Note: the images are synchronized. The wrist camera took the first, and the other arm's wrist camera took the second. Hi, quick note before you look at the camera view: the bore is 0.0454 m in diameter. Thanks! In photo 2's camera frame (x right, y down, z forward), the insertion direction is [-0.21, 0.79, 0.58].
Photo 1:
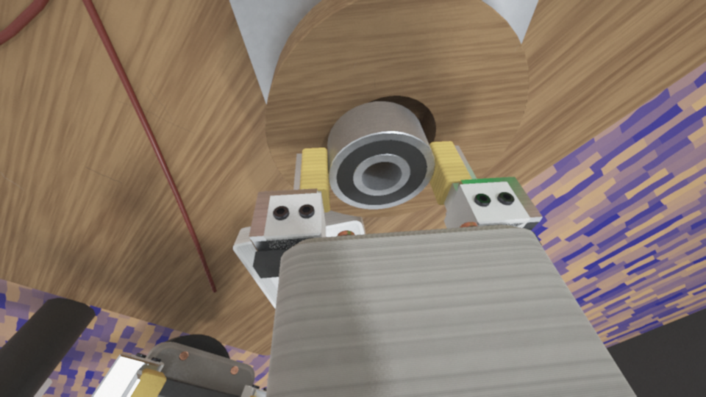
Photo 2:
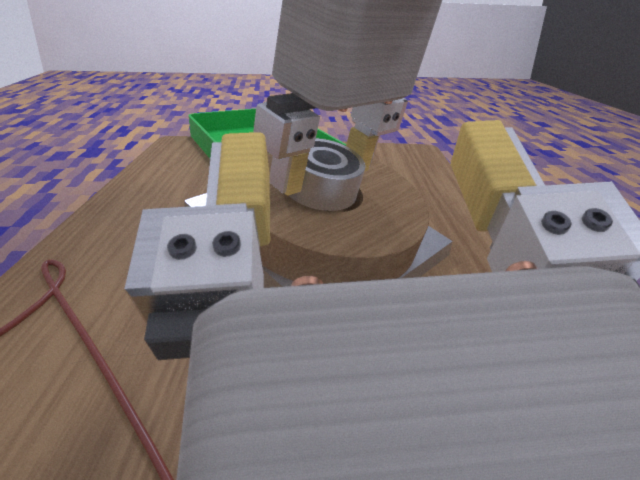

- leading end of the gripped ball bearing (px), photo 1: [375, 145]
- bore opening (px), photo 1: [388, 140]
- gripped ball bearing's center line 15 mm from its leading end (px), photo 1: [379, 167]
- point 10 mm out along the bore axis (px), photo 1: [392, 154]
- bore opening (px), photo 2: [326, 189]
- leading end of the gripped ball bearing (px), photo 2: [319, 188]
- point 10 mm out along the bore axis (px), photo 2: [330, 175]
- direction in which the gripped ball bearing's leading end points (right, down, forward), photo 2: [-0.21, 0.79, 0.58]
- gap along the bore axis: 3 mm
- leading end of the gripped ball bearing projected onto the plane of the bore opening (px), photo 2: [318, 192]
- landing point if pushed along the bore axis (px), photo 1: [374, 141]
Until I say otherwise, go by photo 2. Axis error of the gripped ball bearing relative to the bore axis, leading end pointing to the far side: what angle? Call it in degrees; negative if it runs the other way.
0
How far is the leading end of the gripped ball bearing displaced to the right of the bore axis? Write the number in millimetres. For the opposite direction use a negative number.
-4
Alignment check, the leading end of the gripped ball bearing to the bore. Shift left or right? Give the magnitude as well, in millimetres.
4 mm right
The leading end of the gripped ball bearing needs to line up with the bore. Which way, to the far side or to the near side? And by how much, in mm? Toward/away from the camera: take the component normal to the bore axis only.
5 mm to the far side
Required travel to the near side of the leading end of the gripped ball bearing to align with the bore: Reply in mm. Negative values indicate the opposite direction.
-5
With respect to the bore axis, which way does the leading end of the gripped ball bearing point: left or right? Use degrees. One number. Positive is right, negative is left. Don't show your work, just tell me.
0
